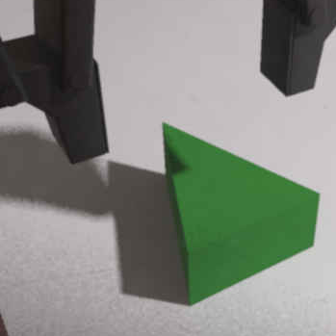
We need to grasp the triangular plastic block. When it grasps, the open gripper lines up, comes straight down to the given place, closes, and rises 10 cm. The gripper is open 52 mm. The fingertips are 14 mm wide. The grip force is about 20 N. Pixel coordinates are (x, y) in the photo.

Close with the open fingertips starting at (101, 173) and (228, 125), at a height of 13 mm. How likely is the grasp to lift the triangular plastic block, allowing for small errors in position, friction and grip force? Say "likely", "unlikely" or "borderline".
likely
